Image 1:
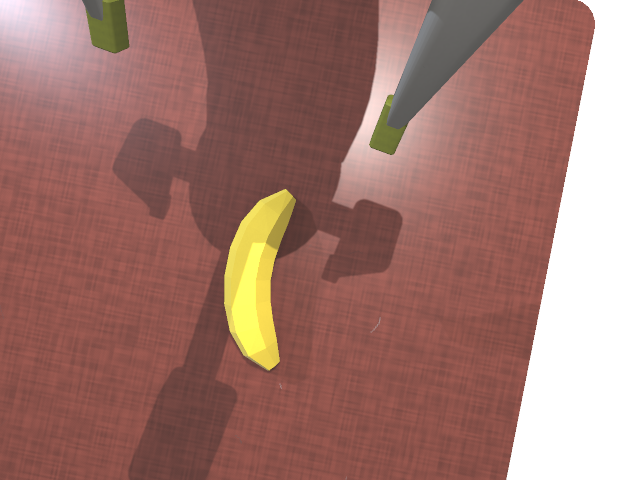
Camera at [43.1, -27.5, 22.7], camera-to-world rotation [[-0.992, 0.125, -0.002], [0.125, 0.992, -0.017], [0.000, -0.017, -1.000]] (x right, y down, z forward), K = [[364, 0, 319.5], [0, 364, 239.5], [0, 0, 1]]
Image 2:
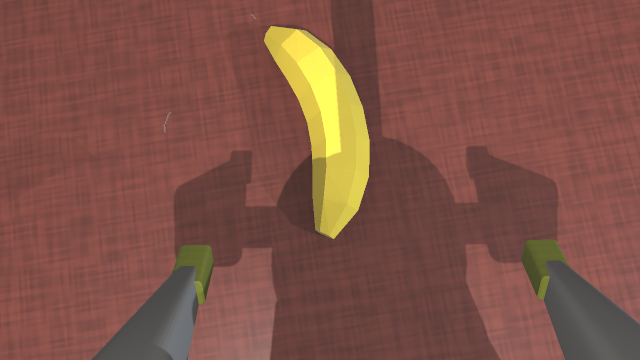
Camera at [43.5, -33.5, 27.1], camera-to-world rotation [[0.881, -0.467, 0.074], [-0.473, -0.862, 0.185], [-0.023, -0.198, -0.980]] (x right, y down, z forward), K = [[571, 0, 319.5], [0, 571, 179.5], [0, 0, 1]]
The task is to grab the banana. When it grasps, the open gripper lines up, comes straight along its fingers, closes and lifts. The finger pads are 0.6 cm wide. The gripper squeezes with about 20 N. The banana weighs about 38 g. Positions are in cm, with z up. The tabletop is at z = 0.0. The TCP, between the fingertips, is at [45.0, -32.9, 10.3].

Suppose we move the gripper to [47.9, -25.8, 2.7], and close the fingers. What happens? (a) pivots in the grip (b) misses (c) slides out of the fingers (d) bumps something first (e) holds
b

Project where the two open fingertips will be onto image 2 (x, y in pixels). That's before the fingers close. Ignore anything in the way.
[237, 96] and [438, 91]

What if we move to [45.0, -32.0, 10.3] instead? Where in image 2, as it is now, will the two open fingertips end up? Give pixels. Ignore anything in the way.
[199, 228] and [506, 223]

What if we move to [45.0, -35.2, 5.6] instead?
[267, 319] and [514, 316]
